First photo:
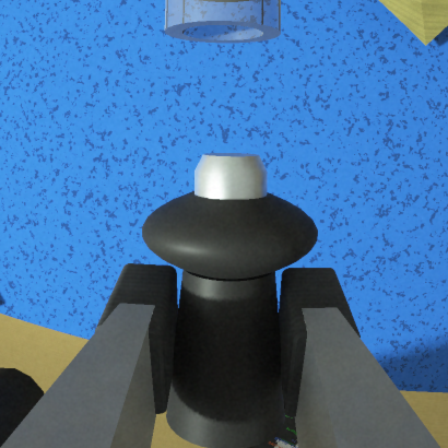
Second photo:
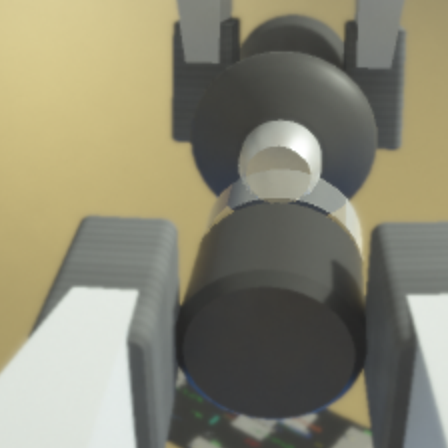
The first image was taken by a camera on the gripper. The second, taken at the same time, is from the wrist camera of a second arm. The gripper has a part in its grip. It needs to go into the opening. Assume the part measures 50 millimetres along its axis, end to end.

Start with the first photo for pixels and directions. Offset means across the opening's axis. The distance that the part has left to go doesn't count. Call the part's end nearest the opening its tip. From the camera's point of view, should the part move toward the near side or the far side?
Toward the near side.
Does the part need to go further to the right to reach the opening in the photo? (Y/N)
N
